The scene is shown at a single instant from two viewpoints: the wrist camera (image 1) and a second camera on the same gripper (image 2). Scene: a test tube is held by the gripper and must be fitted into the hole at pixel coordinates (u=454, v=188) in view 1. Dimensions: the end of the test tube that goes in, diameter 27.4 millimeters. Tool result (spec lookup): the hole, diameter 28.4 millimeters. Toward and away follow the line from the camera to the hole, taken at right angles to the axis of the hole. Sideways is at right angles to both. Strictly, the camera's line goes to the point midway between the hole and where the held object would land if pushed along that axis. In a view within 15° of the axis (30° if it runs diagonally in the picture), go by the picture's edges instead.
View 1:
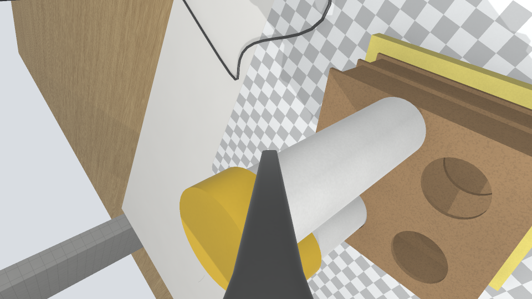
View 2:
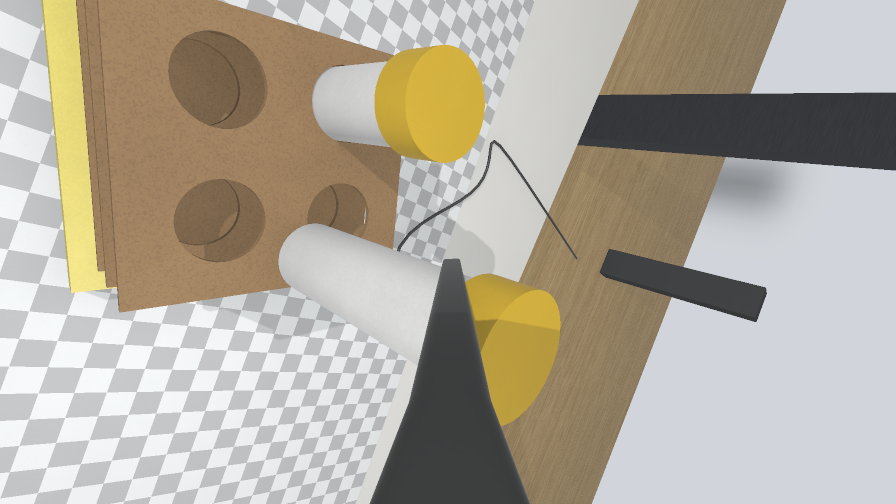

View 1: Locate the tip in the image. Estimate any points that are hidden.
[396, 126]

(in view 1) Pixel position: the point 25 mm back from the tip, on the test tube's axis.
[365, 145]

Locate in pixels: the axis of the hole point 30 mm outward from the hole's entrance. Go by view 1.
[422, 221]

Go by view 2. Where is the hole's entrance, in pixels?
[222, 221]

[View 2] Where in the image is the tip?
[311, 257]

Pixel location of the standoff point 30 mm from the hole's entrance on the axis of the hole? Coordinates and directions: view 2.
[258, 241]

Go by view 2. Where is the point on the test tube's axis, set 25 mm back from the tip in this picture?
[345, 273]

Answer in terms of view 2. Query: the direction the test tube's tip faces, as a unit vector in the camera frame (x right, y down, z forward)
[-0.70, -0.22, 0.68]

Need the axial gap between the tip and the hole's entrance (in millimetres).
1.5

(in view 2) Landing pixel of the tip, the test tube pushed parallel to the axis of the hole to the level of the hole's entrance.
[309, 256]

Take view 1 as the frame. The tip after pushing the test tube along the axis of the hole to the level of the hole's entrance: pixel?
[397, 125]

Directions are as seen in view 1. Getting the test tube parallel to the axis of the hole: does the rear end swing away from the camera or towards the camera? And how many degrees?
1° towards

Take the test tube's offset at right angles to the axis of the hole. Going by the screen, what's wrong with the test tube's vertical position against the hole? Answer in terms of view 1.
It's high

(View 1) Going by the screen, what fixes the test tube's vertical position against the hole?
Bring it lower

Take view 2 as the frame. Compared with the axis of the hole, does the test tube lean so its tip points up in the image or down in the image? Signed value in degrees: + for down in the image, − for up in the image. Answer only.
1
